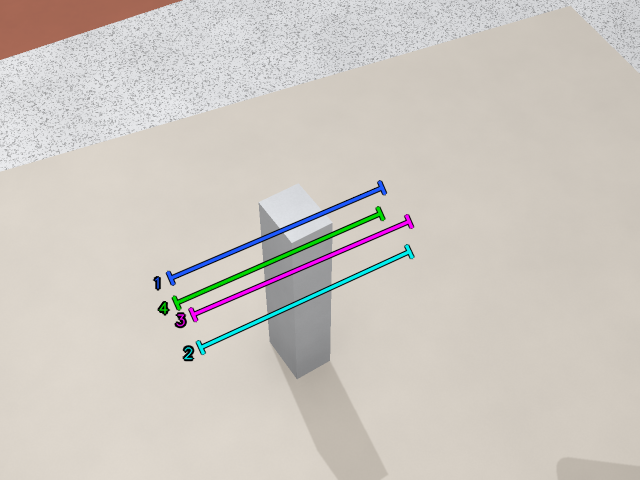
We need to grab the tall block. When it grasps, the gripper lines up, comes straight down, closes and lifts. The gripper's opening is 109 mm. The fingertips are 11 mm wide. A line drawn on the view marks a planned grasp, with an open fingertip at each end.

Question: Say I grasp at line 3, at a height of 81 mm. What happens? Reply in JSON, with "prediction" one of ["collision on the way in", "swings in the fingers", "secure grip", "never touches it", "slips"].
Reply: {"prediction": "secure grip"}
